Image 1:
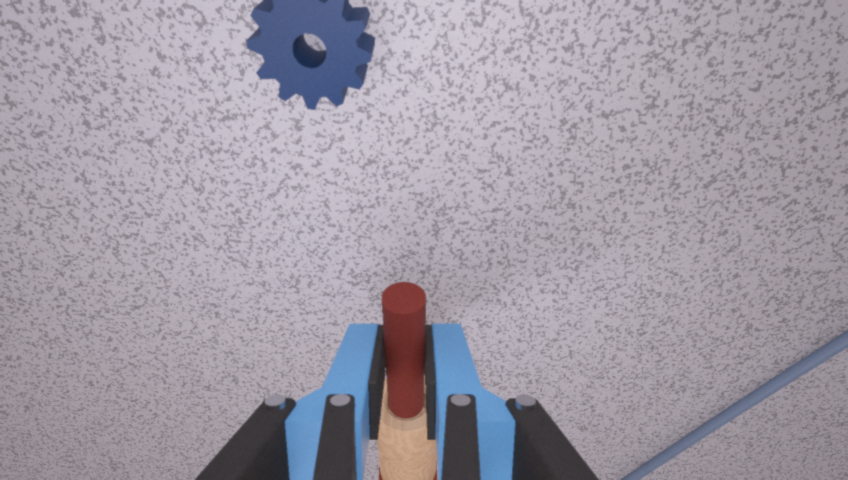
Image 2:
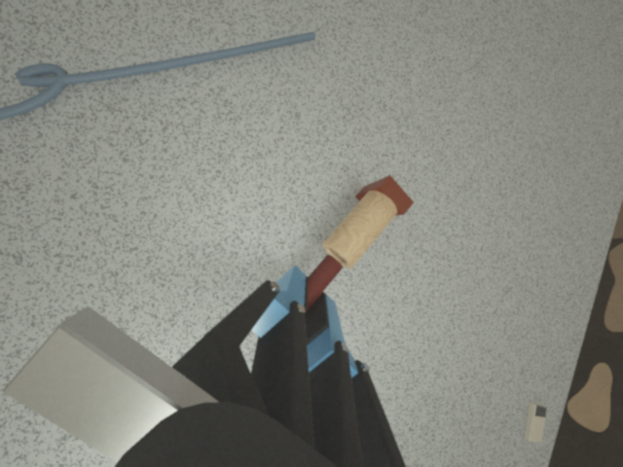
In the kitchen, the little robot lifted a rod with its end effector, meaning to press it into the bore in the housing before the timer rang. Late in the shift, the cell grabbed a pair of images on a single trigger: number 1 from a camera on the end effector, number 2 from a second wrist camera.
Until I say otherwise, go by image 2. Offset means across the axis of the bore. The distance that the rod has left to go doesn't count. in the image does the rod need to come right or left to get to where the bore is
left
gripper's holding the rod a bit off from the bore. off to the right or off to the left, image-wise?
to the right
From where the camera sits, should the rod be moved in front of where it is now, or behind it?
behind
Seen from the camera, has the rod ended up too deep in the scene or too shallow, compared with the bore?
Too shallow
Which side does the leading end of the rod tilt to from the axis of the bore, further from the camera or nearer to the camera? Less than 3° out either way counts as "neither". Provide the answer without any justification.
neither
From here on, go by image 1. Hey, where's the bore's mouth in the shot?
(406, 399)
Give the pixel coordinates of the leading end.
(406, 402)
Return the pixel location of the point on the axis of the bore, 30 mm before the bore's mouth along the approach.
(405, 348)
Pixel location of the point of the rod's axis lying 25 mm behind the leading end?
(405, 359)
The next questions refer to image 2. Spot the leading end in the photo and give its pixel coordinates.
(335, 261)
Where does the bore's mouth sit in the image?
(336, 256)
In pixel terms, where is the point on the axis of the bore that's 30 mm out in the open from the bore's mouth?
(307, 291)
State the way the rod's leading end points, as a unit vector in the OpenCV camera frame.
[0.66, -0.72, 0.22]
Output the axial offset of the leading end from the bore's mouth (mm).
3.8
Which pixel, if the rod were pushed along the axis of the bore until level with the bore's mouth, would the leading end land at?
(338, 256)
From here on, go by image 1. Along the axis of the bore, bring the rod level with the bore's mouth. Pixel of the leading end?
(406, 407)
